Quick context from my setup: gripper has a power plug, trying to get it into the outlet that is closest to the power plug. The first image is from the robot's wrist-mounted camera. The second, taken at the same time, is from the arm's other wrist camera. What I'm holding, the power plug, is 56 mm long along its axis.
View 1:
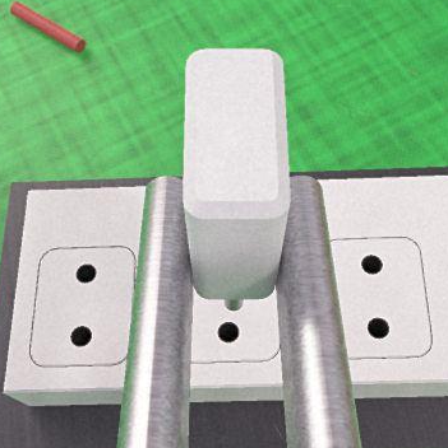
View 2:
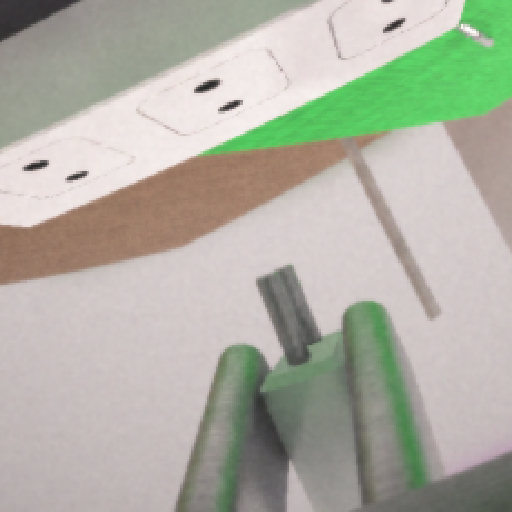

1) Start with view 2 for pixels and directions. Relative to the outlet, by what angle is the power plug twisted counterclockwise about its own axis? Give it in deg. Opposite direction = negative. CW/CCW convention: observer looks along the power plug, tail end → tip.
0
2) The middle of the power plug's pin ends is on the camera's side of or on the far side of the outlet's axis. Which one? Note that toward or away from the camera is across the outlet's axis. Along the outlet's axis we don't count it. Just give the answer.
camera's side
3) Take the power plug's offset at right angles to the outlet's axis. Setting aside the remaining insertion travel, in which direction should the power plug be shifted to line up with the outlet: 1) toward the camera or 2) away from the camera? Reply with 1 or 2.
2
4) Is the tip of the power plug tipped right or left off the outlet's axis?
right
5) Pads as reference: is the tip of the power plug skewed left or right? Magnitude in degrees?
0°
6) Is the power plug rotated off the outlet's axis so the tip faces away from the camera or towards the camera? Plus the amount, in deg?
towards, 2°
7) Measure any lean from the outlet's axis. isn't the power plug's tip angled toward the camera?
yes
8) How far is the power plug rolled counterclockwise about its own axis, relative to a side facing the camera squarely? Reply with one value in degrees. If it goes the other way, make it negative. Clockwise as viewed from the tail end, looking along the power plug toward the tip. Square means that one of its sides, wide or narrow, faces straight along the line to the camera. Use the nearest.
11
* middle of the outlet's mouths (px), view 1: (228, 300)
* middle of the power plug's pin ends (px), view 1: (233, 263)
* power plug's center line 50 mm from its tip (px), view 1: (235, 142)
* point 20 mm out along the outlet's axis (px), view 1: (223, 275)
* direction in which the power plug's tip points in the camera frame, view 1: [-0.01, 0.42, 0.91]
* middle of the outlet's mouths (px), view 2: (219, 97)
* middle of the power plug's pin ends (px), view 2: (274, 270)
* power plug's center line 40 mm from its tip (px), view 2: (349, 449)
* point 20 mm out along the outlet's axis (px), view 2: (256, 181)
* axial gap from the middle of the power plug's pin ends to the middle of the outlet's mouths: 38 mm
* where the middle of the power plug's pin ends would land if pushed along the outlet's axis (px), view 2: (200, 99)
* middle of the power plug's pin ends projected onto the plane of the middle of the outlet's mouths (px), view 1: (240, 313)
